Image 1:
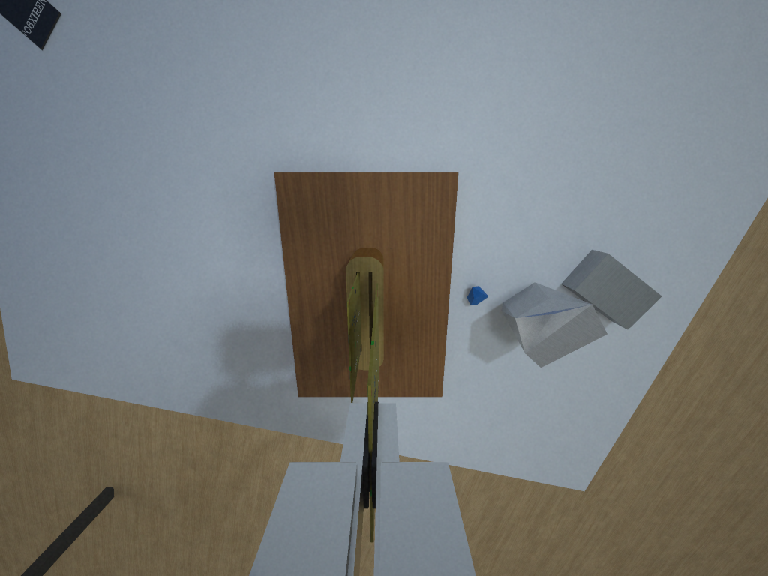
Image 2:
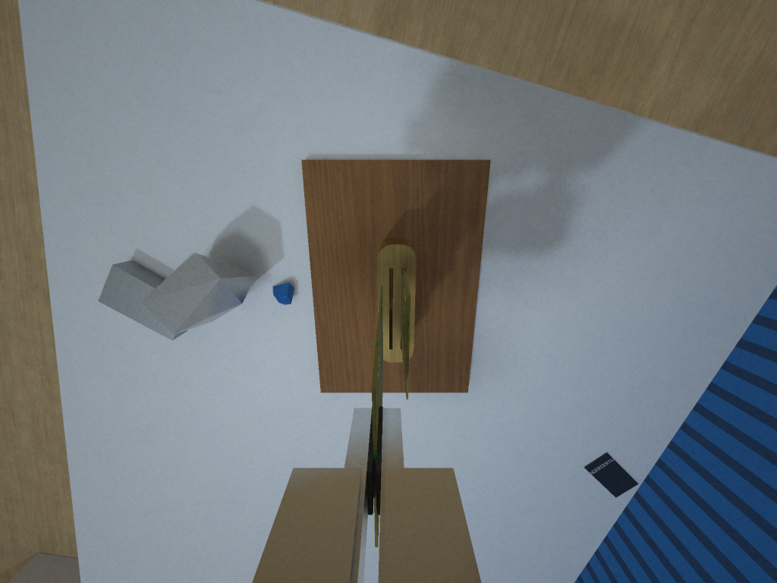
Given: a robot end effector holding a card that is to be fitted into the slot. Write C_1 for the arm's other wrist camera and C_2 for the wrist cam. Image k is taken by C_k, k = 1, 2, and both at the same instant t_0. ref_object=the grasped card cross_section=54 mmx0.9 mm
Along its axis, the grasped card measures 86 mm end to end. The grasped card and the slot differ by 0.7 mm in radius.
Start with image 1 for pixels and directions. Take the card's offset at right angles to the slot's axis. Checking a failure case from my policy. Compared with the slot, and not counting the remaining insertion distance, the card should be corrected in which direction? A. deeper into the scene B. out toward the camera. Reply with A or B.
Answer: A
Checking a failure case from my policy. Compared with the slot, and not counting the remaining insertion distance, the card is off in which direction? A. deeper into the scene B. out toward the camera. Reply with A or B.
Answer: B
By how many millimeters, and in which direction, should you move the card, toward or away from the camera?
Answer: 2.3 mm away from the camera
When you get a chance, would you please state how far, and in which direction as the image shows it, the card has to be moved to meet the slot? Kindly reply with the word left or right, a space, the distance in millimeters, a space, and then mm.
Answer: left 4.9 mm
